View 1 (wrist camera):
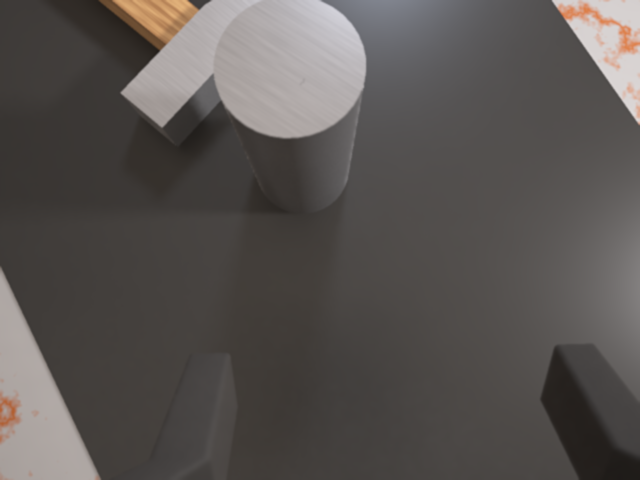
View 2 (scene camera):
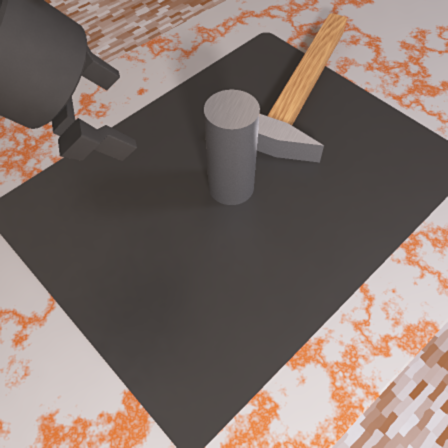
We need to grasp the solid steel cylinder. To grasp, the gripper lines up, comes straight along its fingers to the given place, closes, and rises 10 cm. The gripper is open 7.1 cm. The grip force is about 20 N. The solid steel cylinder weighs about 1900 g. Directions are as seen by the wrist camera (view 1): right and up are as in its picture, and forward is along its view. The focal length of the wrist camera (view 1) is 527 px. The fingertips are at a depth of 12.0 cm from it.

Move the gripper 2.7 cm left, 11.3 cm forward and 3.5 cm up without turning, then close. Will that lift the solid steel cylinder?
No.

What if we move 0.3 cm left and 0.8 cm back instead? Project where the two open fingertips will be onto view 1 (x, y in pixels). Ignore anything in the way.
[212, 392] and [548, 384]

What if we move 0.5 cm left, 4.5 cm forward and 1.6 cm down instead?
[240, 393] and [467, 387]
